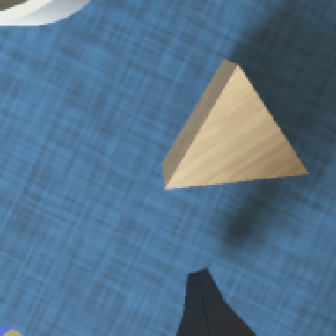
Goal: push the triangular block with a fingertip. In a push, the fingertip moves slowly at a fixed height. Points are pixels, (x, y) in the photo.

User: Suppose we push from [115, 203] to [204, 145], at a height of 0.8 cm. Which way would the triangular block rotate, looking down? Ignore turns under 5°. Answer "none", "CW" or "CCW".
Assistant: none
